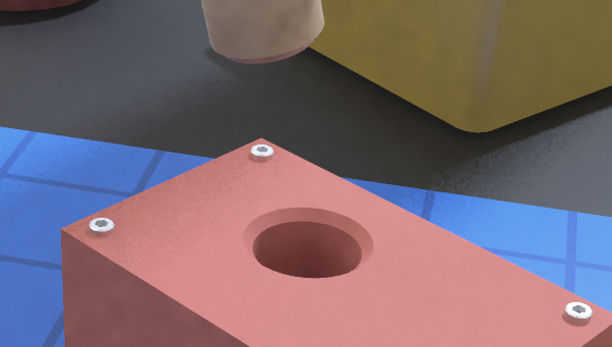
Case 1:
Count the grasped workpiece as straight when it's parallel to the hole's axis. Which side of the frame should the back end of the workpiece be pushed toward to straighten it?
Right
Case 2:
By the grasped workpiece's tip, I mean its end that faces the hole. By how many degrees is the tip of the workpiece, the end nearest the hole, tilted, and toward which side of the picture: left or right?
13° to the right
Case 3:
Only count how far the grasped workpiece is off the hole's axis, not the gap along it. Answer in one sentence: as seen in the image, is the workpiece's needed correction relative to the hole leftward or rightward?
Its needed correction is rightward.
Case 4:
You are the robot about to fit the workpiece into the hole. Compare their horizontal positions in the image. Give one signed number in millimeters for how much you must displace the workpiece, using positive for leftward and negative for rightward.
-9 mm
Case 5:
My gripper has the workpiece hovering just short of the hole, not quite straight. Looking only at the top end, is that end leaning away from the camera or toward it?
Toward the camera.
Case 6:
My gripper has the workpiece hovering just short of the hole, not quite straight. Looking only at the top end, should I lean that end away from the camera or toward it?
Away from the camera.
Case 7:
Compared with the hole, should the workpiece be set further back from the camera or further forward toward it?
Further back
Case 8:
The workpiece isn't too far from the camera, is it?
No, it isn't.
